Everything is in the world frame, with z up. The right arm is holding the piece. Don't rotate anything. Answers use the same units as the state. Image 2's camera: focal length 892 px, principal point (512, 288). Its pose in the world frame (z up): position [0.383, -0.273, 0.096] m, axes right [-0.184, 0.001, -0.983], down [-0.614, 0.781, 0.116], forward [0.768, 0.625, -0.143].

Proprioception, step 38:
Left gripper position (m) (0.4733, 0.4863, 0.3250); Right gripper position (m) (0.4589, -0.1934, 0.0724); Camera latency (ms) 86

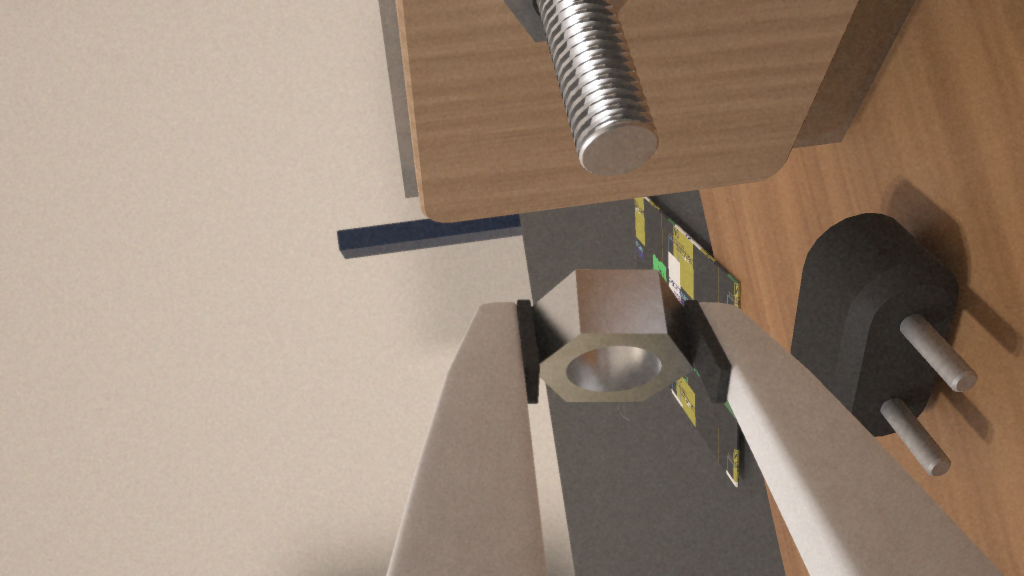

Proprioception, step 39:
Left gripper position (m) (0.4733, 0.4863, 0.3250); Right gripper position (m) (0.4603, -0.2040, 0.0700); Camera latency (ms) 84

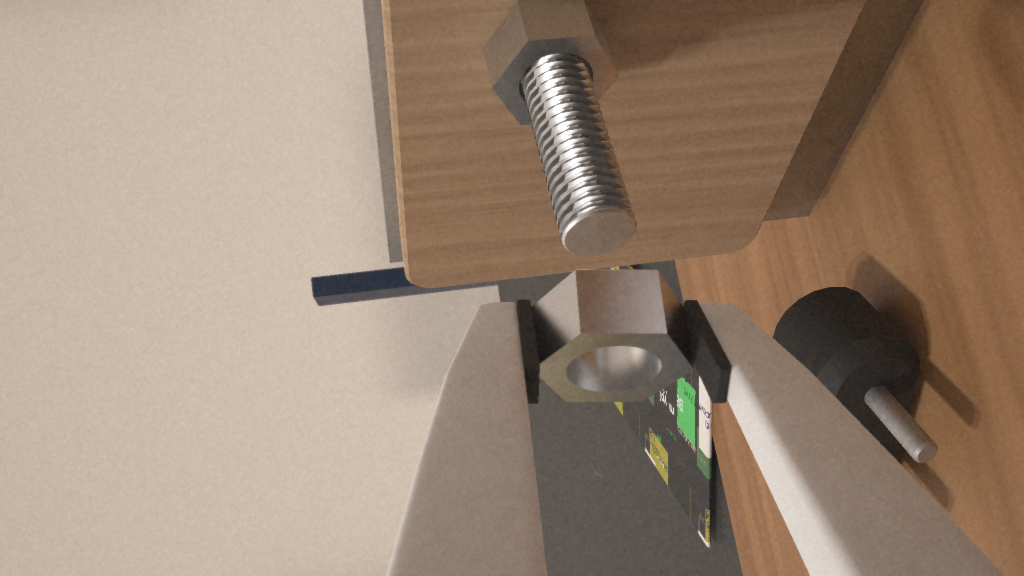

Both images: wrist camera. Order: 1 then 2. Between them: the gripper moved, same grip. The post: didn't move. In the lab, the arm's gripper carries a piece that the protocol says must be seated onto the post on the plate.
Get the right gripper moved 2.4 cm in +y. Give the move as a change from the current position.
(0.0000, 0.0240, 0.0000)

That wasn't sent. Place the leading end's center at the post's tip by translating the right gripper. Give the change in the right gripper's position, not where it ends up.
(0.0102, -0.0031, -0.0017)

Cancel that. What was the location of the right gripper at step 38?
(0.4589, -0.1934, 0.0724)
